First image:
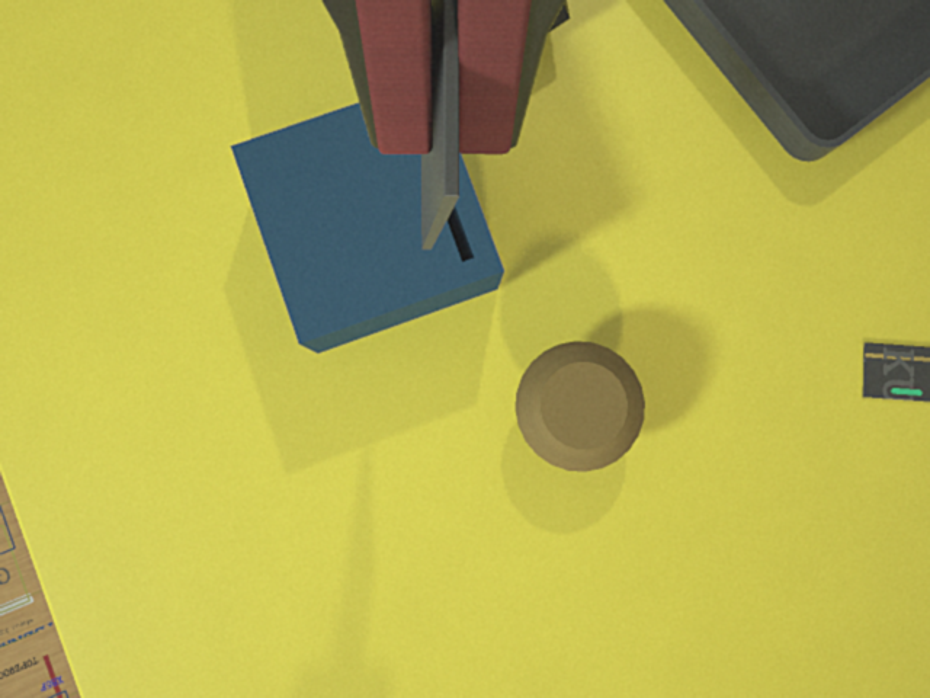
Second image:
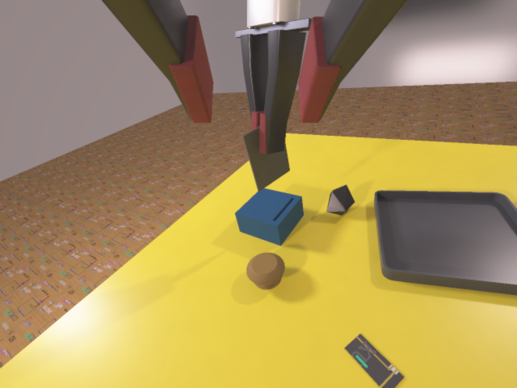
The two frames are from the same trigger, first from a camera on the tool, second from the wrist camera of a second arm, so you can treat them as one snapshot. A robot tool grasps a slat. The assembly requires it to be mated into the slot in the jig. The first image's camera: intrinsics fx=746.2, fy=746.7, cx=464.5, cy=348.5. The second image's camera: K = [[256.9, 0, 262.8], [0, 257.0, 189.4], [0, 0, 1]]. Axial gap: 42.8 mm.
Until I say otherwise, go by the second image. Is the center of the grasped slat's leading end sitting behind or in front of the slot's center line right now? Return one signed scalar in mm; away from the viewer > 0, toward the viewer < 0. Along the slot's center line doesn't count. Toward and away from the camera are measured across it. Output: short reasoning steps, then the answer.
The second image: lower end at [274, 180], slot at [284, 208]
The first image: lower end at [426, 150], slot at [439, 183]
Let g be the gap along the axis, d the offset away from the second image's camera, and s the offset to the right in the second image
s ≈ -6.2 mm
In the second image it looks 33.5 mm out along the axis: 0.8 g + 0.6 d + 0.01 s = 33.5
In the first image it looks -3.0 mm across the axis (right is positive): -0.79 d + 0.61 s = -3.0
Solving: g = 42.7 mm, d = -1.0 mm
Answer: -1.0
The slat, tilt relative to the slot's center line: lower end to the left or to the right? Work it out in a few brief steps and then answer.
Lower end at [274, 180]
30 mm back along its center line: [269, 159]
If it were straight, that would be at [270, 157]
The difference has a component of 1.2 px to the left
At about 0.92 px/mm, that's 1.2 / 0.92 = 1.3 mm
Its back end leans asin(1.3 / 30) = 2° that way, so its lower end points to the right
Answer: right
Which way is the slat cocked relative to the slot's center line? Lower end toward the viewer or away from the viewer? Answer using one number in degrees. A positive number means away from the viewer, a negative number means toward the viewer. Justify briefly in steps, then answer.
If it were straight, the slat would be seen about 59° from end-on
It's seen about 52° from end-on
Its back end leans 59 - 52 = 7° toward the viewer, so its lower end points away from the viewer
Answer: 7
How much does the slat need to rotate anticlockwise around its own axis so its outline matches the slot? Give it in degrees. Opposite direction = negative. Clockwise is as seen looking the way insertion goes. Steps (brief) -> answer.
Across its lower end, its midline runs from [258, 191] to [289, 170]
Matched to the slot, that would run from [263, 193] to [284, 168]
So it's rolled about 20° clockwise
Answer: 20
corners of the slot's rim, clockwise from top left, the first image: [406, 110], [418, 105], [474, 257], [462, 262]
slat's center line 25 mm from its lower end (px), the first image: [432, 120]
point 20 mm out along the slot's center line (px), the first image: [438, 160]
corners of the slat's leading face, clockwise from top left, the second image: [257, 191], [288, 170], [290, 170], [259, 192]
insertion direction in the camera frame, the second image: [0.16, 0.83, 0.53]
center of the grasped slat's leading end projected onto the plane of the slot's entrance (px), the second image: [279, 209]
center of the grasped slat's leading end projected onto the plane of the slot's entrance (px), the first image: [430, 201]
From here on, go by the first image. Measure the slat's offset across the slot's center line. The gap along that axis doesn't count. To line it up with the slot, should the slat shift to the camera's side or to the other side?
the other side
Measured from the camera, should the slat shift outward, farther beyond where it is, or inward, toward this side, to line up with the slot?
Outward
